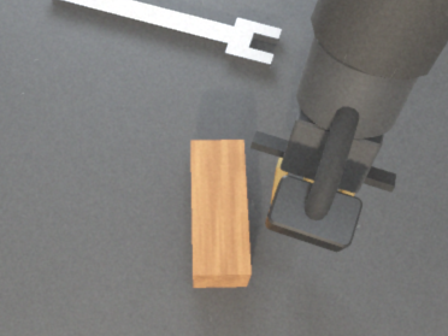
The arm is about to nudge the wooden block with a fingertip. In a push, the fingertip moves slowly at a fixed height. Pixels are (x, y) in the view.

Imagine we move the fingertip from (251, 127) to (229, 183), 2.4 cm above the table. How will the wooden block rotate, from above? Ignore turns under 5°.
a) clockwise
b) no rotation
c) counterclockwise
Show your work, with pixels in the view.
In the view, it goes mostly down.
The center of mass is at (218, 213).
The push's line passes through the center of mass.
Pushing down, through the center of mass, slides it with almost no turn.
Answer: b
